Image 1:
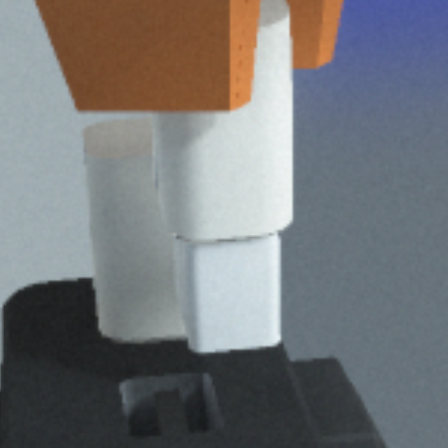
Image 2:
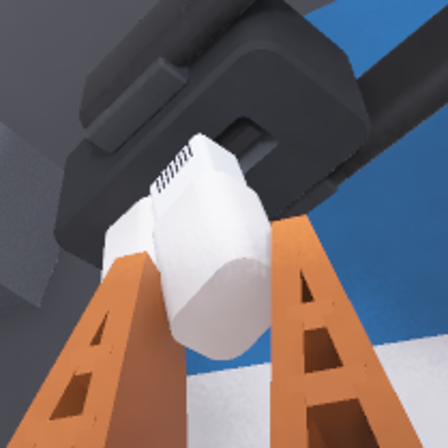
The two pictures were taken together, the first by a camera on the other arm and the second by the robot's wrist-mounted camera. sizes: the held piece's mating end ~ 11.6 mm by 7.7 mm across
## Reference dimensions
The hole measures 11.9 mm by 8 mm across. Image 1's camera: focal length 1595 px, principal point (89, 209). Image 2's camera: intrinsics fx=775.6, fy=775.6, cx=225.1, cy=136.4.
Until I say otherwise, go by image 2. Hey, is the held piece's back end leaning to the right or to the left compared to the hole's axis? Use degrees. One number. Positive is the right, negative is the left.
8
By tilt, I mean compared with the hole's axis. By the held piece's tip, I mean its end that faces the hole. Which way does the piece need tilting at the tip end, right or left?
Right
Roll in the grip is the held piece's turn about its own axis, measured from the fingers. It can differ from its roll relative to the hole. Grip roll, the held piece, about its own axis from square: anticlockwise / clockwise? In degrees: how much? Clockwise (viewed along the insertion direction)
31° anticlockwise
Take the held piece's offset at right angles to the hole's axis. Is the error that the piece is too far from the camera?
No
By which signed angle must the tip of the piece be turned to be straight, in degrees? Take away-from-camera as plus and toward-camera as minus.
-8°
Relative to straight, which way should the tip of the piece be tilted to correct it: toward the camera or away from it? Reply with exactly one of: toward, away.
toward
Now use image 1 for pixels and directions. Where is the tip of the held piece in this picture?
(226, 314)
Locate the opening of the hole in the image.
(170, 403)
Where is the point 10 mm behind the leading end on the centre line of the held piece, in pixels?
(222, 214)
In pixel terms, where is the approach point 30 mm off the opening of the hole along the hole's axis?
(144, 62)
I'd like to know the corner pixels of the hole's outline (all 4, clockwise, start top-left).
(119, 379), (208, 371), (225, 429), (128, 438)
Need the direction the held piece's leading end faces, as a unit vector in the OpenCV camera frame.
[0.07, 0.87, 0.49]
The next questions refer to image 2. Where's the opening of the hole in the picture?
(234, 152)
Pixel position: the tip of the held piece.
(193, 173)
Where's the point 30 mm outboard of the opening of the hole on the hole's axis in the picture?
(251, 307)
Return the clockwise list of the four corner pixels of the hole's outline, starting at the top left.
(188, 162), (242, 113), (281, 141), (227, 188)
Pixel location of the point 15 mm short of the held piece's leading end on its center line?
(210, 234)
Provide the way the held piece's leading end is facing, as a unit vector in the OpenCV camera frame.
[-0.19, -0.47, 0.86]
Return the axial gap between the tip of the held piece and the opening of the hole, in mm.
6.4
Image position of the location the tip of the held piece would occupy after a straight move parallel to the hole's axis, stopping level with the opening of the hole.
(192, 146)
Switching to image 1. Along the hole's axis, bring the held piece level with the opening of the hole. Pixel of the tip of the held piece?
(230, 381)
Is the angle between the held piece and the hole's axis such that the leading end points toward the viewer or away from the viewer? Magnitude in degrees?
11° away
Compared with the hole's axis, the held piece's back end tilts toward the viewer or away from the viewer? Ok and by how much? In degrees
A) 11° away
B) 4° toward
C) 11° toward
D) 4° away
C
